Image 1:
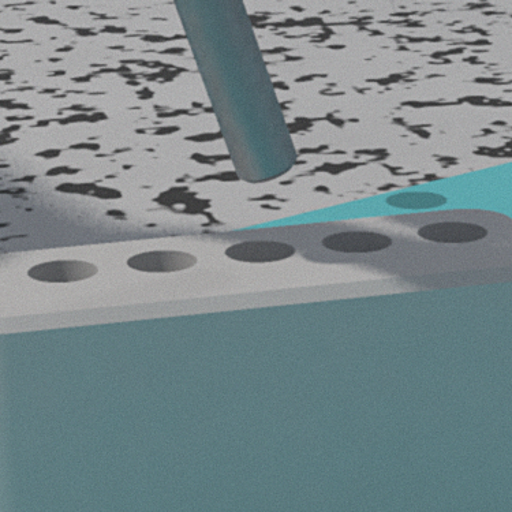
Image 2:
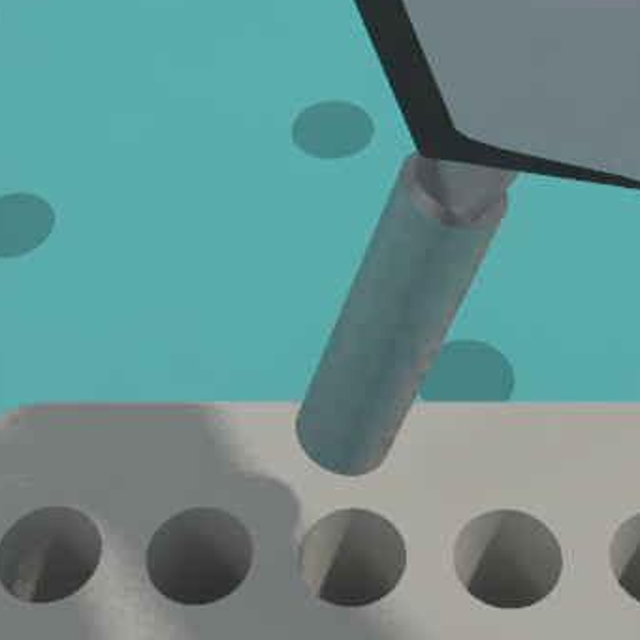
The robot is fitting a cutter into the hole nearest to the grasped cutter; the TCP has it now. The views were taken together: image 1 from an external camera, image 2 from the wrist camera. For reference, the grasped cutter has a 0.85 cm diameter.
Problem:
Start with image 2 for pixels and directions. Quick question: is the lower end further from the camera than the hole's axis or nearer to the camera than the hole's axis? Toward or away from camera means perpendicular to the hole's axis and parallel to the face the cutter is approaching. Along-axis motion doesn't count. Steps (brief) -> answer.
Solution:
Image 2: lower end at (340, 438), hole at (352, 556)
Image 1: lower end at (269, 171), hole at (259, 251)
Let g be the gap along the axis, d the offset away from image 2's camera, and s the offset to the right in image 2
s ≈ -0.2 mm
In image 2 it looks 9.6 mm out along the axis: 0.52 g + 0.85 d = 9.6
In image 1 it looks 10.8 mm out along the axis: 0.95 g - 0.29 d - 0.11 s = 10.8
Solving: g = 12.5 mm, d = 3.7 mm
Final answer: further
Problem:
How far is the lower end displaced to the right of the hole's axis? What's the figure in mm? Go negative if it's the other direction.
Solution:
-0.2
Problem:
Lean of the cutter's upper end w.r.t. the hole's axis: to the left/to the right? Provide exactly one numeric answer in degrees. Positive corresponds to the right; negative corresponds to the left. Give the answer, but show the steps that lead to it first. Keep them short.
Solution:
Lower end at (340, 438)
30 mm back along its center line: (446, 204)
If it were straight, that would be at (319, 198)
The difference has a component of 126.1 px to the right
At about 13.32 px/mm, that's 126.1 / 13.32 = 9.5 mm
Its upper end leans asin(9.5 / 30) = 18° that way, so its lower end points to the left
Final answer: 18
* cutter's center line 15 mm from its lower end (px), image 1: (233, 71)
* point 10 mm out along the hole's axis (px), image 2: (347, 491)
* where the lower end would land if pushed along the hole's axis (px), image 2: (347, 520)
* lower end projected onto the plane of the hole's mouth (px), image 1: (270, 258)
